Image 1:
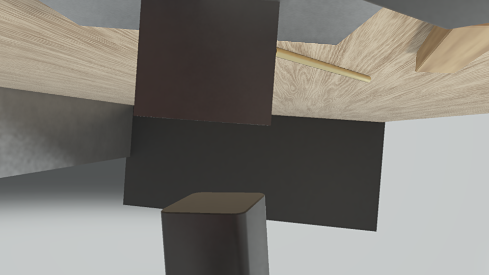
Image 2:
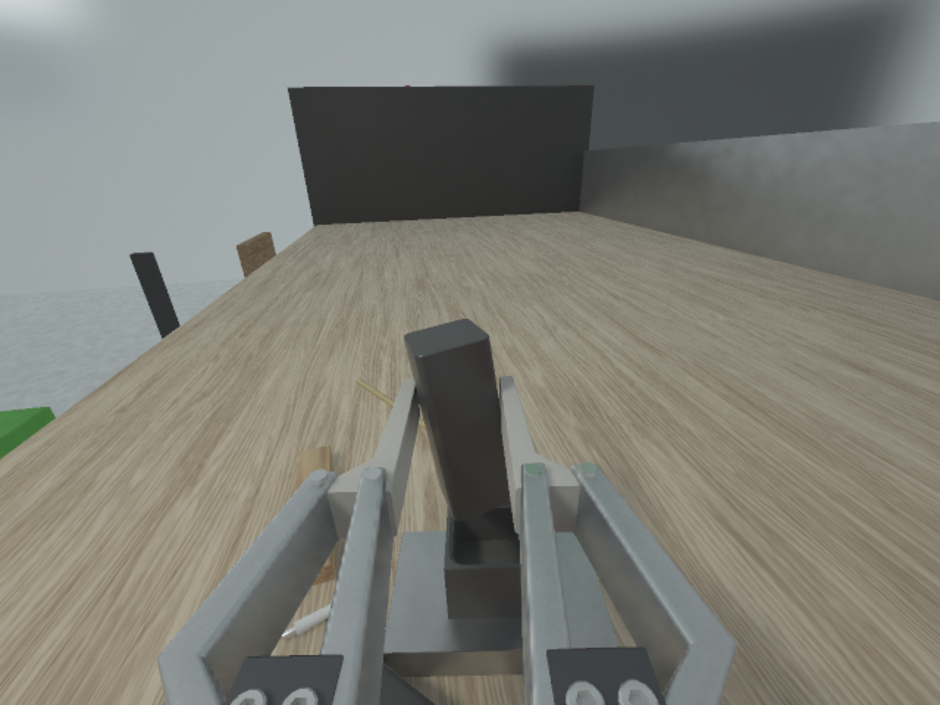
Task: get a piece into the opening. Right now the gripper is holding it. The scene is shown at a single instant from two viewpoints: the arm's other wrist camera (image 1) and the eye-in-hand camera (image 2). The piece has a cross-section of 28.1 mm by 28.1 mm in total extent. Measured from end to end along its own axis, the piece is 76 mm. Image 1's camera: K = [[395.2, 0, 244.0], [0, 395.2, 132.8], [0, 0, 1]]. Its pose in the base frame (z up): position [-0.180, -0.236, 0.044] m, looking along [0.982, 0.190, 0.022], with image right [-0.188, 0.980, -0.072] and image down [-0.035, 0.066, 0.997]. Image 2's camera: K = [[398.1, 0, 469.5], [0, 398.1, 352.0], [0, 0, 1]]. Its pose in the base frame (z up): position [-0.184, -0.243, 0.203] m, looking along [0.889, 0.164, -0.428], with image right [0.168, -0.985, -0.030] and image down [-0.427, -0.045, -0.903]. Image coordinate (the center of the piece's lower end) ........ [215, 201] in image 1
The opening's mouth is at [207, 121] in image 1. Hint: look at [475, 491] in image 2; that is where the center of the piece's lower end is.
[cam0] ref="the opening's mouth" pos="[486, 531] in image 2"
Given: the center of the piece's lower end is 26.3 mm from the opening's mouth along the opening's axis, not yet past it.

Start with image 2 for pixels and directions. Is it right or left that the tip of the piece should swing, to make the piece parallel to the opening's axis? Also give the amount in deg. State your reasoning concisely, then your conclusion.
Tip at [475, 491]
50 mm back along its center line: [456, 395]
If it were straight, that would be at [472, 396]
The difference has a component of 16.6 px left
At about 2.5 px/mm, that's 16.6 / 2.5 = 6.6 mm
Its rear end leans asin(6.6 / 50) = 8° that way, so its tip points right
=> left, 8°
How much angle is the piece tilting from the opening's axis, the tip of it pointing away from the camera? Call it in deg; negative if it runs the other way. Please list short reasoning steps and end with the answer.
Tip at [475, 491]
50 mm back along its center line: [456, 395]
If it were straight, that would be at [472, 396]
The difference has a component of 2.4 px farther from the camera
At about 1.32 px/mm, that's 2.4 / 1.32 = 1.8 mm
Its rear end leans asin(1.8 / 50) = 2° that way, so its tip points closer to the camera
=> -2
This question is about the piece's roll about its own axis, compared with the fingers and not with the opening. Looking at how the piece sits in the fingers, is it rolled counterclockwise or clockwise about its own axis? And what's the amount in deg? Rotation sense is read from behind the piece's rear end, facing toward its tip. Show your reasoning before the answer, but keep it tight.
Across its tip, its midline runs from [446, 502] to [504, 480]
Square in the fingers, that would run from [445, 495] to [506, 487]
So it's rolled about 18° counterclockwise
=> counterclockwise, 18°
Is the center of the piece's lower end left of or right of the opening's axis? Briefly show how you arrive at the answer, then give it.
Tip at [475, 491], opening at [486, 531]
Gap along the axis ≈ 26.3 mm
Pushed straight in, it lands at [477, 532]
Its miss has a component of 9.3 px left
Scale that way ≈ 2.09 px/mm
Offset = 9.3 / 2.09 = 4.4 mm
=> left
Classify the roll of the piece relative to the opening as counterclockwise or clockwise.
counterclockwise
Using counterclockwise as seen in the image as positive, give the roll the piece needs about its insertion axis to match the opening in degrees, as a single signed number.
-18
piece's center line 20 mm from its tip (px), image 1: [219, 260]
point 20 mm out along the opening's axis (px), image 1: [203, 181]
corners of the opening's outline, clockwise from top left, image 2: [454, 506], [515, 504], [523, 560], [452, 562]
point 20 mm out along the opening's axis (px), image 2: [485, 500]
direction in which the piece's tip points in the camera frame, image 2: [0.16, 0.91, 0.39]
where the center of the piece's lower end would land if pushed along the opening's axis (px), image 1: [221, 122]
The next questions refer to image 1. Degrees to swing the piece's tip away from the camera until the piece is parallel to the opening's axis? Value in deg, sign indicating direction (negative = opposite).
2
